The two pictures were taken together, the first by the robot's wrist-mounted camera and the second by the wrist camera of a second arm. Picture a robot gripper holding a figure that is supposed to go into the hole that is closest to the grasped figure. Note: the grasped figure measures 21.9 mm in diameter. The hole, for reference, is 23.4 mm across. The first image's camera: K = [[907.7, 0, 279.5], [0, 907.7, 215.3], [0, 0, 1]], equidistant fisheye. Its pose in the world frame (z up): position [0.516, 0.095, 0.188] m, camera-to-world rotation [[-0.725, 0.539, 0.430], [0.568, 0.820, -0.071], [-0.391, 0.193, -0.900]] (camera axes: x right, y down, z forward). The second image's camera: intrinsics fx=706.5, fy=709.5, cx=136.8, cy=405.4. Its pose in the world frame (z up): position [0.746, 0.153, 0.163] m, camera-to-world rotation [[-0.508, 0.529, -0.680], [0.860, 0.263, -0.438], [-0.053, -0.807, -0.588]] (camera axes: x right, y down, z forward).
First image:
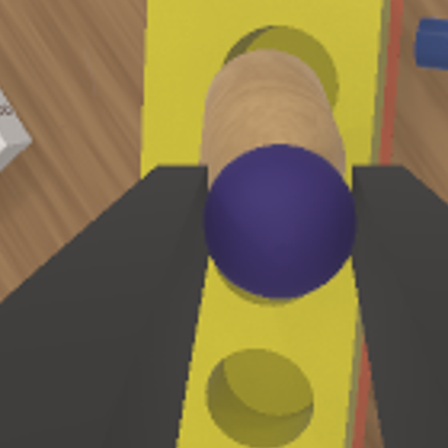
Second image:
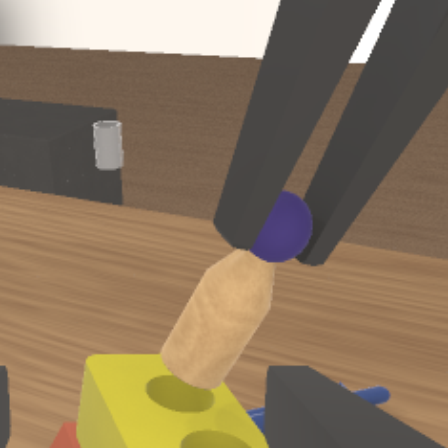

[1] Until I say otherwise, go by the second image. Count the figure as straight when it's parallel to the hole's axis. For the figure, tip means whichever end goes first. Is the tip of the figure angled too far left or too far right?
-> Too far left
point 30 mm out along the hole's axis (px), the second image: [198, 310]
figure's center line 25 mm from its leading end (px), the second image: [229, 304]
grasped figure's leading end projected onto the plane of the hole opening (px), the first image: [277, 101]
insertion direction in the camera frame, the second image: [-0.16, 0.84, 0.53]
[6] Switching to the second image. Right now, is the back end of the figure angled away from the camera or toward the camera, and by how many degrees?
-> Toward the camera, 2.0 degrees
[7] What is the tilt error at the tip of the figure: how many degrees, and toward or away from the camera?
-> 2.0° away from the camera
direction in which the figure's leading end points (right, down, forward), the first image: [-0.05, -0.39, 0.92]
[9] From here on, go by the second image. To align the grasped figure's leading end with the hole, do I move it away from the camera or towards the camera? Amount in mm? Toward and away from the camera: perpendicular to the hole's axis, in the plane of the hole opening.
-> 2.7 mm away
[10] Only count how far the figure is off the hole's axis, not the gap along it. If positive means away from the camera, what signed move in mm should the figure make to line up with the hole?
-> +2.7 mm
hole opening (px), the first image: [278, 86]
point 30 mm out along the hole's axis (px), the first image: [244, 101]
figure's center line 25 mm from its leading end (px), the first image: [271, 153]
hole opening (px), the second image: [180, 393]
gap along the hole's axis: 11.8 mm
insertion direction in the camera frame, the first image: [0.18, -0.22, 0.96]
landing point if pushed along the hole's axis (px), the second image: [183, 398]
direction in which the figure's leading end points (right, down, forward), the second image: [-0.42, 0.72, 0.55]
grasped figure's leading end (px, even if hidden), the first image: [265, 108]
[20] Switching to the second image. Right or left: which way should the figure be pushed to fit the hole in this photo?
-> It should be pushed to the left.
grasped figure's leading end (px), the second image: [190, 367]
